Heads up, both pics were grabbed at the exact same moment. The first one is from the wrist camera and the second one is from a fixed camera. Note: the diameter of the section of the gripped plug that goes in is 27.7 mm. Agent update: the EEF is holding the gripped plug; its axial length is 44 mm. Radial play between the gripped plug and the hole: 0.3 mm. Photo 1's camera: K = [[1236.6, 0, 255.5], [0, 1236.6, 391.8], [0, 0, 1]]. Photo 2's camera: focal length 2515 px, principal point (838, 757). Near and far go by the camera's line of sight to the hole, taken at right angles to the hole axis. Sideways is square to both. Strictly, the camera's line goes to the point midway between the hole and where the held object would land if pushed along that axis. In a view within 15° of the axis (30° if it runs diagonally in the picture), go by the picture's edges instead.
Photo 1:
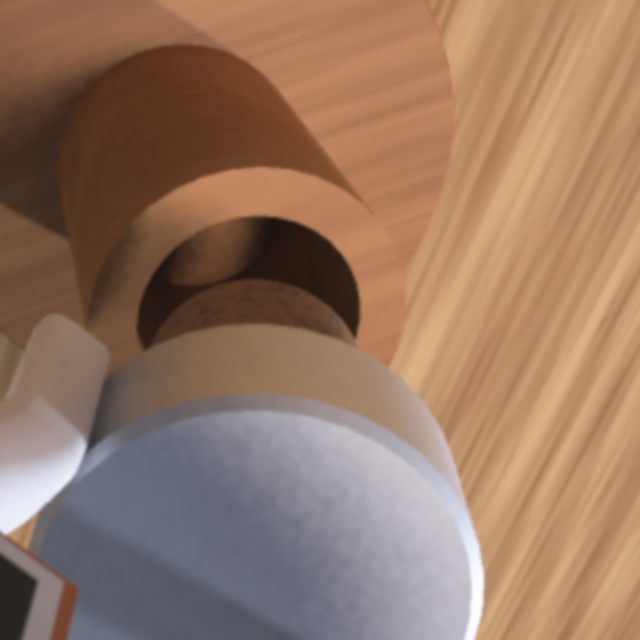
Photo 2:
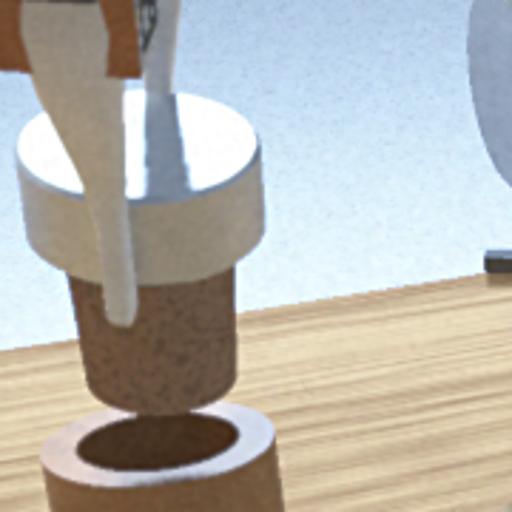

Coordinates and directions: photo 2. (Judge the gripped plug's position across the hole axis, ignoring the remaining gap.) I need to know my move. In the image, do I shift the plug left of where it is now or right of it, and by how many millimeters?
Left of it, 2 mm
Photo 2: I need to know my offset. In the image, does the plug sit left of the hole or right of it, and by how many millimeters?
Right of it, 2 mm
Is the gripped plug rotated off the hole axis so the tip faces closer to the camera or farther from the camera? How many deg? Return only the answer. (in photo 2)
farther, 11.8°
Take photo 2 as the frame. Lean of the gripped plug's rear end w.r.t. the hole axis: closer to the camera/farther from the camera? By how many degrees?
closer, 11.8°
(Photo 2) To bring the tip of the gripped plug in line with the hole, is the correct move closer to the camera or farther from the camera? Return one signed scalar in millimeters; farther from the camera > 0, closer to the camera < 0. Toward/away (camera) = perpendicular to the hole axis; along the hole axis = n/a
1
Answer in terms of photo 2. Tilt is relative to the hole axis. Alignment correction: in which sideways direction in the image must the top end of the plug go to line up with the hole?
Left
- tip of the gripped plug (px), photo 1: (253, 382)
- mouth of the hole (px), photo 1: (250, 323)
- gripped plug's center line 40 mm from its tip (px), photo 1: (253, 580)
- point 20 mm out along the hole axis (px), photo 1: (285, 402)
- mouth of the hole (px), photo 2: (158, 441)
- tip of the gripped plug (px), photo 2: (162, 376)
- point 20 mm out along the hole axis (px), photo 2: (141, 332)
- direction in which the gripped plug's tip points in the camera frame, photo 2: [-0.08, 0.76, 0.64]
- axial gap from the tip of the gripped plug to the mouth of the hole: 12 mm
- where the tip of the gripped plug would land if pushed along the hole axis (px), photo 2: (172, 441)
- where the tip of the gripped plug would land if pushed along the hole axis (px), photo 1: (234, 335)
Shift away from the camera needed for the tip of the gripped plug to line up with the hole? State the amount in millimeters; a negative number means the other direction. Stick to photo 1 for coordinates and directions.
-1
